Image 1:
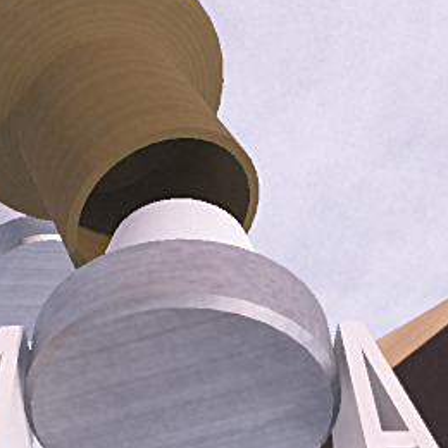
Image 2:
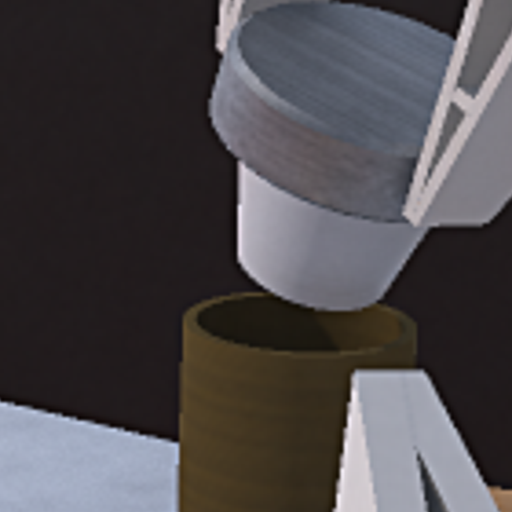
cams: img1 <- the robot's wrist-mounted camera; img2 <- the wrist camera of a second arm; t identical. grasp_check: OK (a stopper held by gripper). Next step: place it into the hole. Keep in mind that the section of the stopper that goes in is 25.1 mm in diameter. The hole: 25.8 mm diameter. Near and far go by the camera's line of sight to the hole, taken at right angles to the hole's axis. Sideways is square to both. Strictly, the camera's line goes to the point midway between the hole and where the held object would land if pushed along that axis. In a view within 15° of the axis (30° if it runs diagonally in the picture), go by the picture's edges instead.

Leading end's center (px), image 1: [179, 256]
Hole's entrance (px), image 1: [165, 219]
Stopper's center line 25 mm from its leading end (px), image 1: [181, 397]
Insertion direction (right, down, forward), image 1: [-0.35, -0.64, 0.68]
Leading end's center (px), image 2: [311, 266]
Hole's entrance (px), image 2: [299, 322]
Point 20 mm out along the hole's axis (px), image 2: [307, 165]
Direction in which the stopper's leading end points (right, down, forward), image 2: [-0.19, 0.81, 0.56]
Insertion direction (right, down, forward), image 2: [-0.01, 0.96, 0.29]
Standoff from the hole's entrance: 7.4 mm
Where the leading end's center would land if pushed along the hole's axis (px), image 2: [308, 323]
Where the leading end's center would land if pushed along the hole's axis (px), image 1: [160, 225]
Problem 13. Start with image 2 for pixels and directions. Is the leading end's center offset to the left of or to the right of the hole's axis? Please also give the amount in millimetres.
Right, 1.1 mm
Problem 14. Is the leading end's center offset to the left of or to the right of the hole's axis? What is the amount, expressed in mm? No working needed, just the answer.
Right, 1.1 mm
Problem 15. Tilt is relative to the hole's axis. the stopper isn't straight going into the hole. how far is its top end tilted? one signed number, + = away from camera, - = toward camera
-16.7°
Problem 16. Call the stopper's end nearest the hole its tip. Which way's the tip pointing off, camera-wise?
Away from the camera.
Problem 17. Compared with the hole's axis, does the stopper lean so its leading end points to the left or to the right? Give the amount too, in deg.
Left, 12.9 deg
